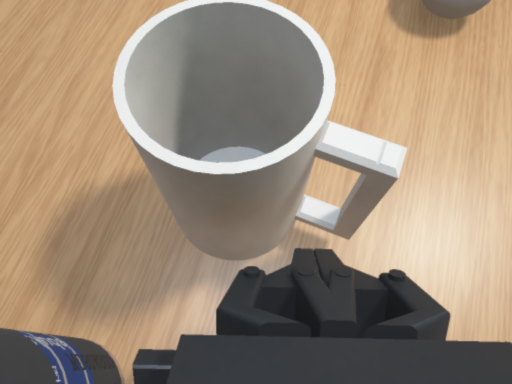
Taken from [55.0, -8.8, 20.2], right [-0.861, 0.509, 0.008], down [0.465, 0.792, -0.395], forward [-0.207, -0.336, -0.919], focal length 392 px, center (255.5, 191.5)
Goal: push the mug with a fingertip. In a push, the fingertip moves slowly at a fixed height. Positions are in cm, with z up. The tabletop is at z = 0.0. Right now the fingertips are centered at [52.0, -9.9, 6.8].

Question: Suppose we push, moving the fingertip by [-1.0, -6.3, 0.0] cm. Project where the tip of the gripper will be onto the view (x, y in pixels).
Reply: [244, 131]

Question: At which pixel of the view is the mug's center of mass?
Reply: [246, 165]

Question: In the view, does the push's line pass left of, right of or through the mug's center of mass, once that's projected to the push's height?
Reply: Through it

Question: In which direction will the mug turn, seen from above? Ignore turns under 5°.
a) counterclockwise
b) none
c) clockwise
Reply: b
